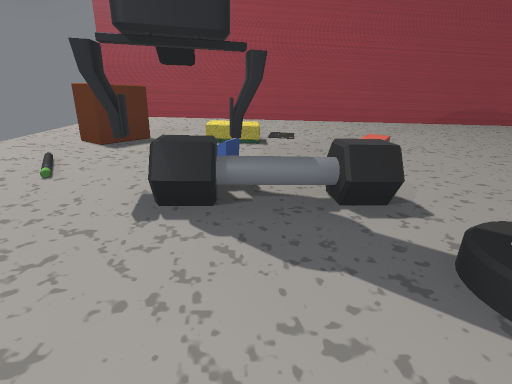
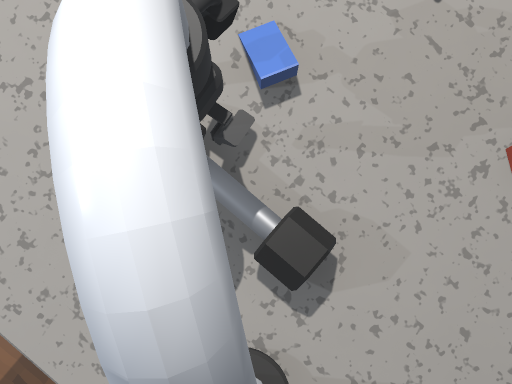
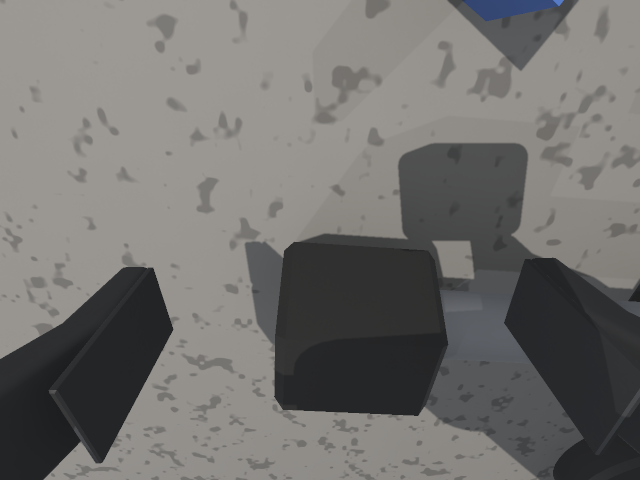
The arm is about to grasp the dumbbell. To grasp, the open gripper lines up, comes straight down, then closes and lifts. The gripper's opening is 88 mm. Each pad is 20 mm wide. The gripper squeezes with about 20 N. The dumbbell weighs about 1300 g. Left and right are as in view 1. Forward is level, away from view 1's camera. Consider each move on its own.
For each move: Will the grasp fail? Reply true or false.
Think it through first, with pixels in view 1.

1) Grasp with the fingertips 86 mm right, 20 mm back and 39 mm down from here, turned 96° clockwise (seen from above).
Open fingertips: [270, 174] and [287, 209]
Their height above the table: 9 mm
Way in: clear.
The fingers overlap it by 28 mm from their tips.
Width at the pads: 23 mm
Once gripped, the pads press on it head-on.
Weight: about 1300 g
Center of mass: [276, 170], 1 mm horizontally from the middle of where it's gripped
The pads can hold that.
Answer: false

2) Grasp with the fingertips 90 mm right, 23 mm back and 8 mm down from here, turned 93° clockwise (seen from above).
Open fingertips: [274, 143] and [299, 167]
Their height above the table: 41 mm
Way in: clear.
Between the pads: nothing. They close 3 mm short of it.
Answer: true
